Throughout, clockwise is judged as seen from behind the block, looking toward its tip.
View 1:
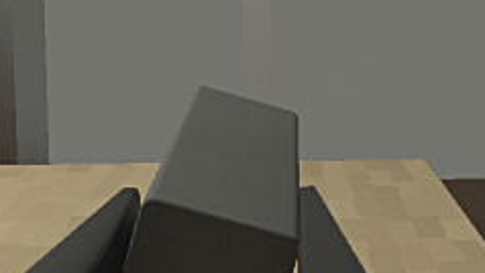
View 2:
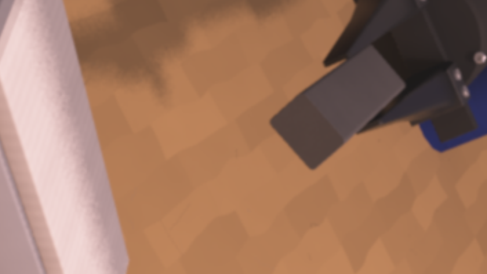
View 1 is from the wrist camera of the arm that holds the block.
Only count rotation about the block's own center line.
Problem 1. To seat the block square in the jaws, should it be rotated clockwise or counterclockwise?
counterclockwise
